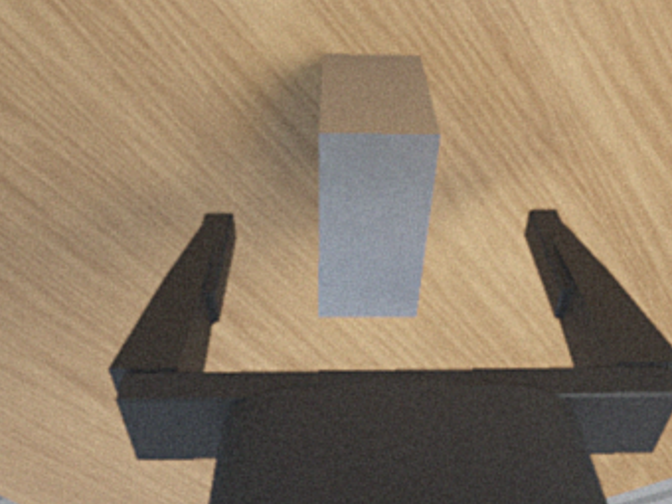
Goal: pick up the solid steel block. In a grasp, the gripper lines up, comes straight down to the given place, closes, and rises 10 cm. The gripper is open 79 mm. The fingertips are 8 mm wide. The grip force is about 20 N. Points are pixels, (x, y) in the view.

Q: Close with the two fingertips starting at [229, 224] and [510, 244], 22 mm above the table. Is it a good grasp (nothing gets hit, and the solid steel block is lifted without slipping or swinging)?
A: Yes.
